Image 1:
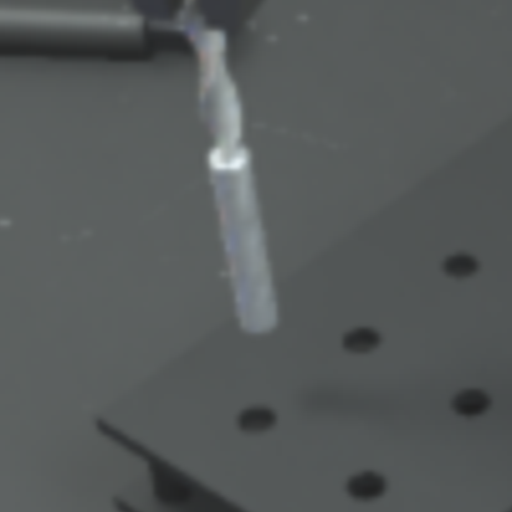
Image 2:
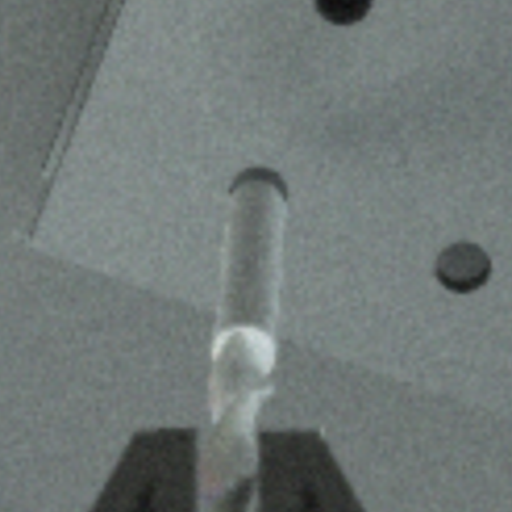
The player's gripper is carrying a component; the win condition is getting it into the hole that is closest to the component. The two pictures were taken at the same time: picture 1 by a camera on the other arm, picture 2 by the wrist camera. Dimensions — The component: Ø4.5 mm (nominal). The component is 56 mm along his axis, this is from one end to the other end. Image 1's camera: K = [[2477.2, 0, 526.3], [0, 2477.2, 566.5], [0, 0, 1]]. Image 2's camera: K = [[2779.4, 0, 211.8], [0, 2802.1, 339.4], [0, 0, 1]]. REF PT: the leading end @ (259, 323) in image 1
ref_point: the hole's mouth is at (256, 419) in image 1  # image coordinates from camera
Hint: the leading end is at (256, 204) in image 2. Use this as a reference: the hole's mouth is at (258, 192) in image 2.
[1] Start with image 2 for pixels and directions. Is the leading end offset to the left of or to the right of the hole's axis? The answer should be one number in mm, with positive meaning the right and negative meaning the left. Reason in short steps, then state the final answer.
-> Leading end at (256, 204), hole at (258, 192)
Gap along the axis ≈ 11.8 mm
Pushed straight in, it lands at (258, 142)
Its miss has a component of 1.7 px to the left
Scale that way ≈ 11.89 px/mm
Offset = 1.7 / 11.89 = 0.1 mm
=> -0.1

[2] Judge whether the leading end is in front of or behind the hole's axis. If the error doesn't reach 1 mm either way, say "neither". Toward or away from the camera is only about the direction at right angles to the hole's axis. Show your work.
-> Image 2: leading end at (256, 204), hole at (258, 192)
Image 1: leading end at (259, 323), hole at (256, 419)
Let g be the gap along the axis, d the offset away from image 2's camera, and s the offset to the right in image 2
s ≈ -0.1 mm
In image 2 it looks 0.9 mm out along the axis: 0.43 g + 0.9 d = 0.9
In image 1 it looks 11.4 mm out along the axis: 0.74 g - 0.57 d - 0.35 s = 11.4
Solving: g = 11.8 mm, d = -4.6 mm
=> In front

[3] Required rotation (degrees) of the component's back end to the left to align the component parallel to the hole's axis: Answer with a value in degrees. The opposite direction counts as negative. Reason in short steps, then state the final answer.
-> Leading end at (256, 204)
30 mm back along its center line: (241, 390)
If it were straight, that would be at (250, 390)
The difference has a component of 9.6 px to the left
At about 14.19 px/mm, that's 9.6 / 14.19 = 0.7 mm
Its back end leans asin(0.7 / 30) = 1° that way, so its leading end points to the right
=> -1
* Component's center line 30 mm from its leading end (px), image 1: (221, 119)
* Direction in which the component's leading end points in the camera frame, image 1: [0.07, 0.69, 0.72]
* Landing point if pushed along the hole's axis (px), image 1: (271, 395)

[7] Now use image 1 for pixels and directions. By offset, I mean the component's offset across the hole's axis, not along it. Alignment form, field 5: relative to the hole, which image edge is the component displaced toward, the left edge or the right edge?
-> Right edge

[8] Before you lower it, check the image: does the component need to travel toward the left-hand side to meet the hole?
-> Yes
